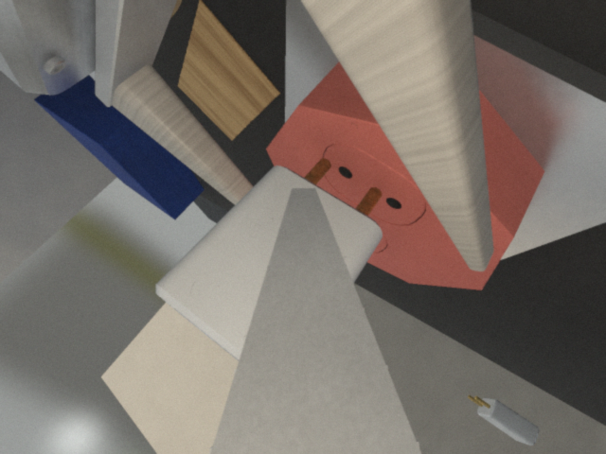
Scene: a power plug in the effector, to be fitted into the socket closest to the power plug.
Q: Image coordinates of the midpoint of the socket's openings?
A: (369, 187)

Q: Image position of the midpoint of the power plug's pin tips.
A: (350, 176)

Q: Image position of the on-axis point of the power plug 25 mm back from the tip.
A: (307, 230)

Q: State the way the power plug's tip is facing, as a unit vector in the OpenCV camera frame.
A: [0.57, -0.70, 0.44]

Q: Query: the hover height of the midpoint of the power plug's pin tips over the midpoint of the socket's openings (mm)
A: 2.1

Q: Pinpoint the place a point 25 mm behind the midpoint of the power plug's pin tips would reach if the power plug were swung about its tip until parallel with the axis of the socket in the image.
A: (306, 235)

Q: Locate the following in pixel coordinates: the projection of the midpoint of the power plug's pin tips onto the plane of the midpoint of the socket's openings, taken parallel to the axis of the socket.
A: (354, 172)

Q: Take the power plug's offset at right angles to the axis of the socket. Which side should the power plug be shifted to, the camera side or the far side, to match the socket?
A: The far side, 2.4 mm.

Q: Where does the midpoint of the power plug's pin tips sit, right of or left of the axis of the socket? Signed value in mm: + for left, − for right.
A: 7.0

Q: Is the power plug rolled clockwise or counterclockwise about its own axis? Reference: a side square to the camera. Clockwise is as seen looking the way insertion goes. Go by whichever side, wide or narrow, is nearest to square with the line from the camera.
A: counterclockwise

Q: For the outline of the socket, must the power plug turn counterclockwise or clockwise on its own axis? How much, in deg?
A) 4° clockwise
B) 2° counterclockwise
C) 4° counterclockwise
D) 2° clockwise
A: A

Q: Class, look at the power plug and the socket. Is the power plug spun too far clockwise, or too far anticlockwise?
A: anticlockwise

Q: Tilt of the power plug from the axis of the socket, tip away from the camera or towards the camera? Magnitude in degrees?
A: 8° away
